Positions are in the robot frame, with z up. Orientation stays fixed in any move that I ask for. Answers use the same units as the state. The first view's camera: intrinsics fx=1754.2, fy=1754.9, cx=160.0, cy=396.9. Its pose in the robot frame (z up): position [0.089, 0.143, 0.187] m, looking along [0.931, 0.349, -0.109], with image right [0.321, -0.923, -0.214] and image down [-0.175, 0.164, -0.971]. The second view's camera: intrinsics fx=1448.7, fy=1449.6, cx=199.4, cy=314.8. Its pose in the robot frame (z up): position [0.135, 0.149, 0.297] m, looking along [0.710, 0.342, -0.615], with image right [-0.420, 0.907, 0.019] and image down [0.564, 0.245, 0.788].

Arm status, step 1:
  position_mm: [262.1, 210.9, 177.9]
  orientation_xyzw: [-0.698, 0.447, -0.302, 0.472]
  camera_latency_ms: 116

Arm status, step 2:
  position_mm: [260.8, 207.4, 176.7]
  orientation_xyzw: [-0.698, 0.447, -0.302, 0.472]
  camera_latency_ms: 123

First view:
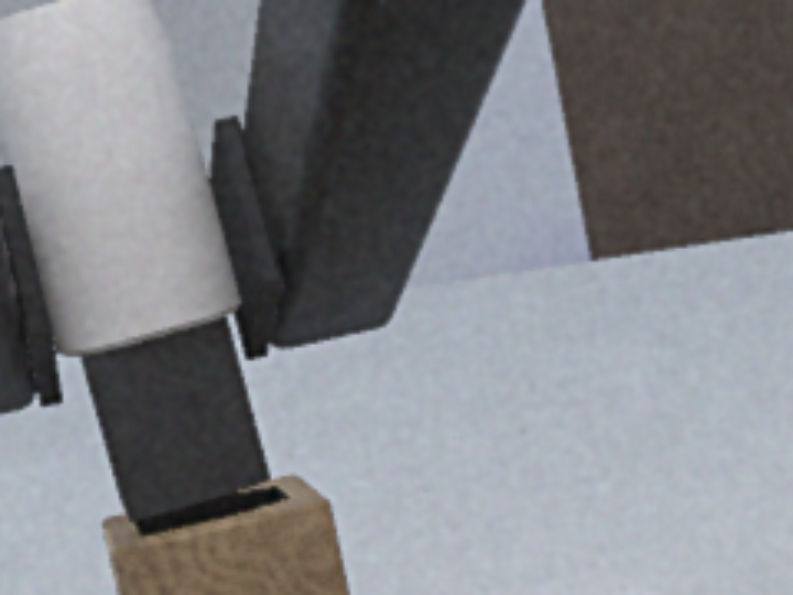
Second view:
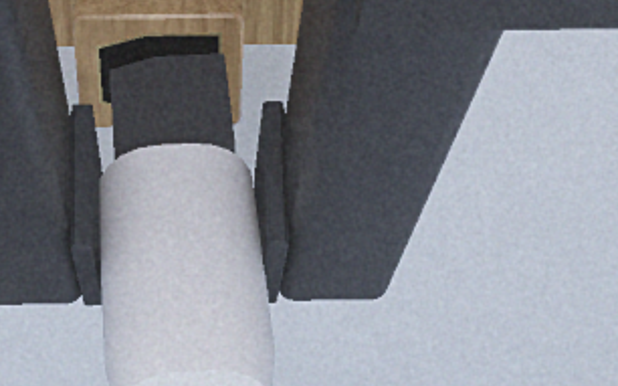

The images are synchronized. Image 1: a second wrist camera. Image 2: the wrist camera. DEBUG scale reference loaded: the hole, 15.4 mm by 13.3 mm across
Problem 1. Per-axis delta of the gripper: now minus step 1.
[-1.3, -3.5, -1.2]
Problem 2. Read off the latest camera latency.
123 ms
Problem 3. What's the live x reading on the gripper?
260.8
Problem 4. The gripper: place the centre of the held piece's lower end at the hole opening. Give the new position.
[259.9, 205.9, 175.1]
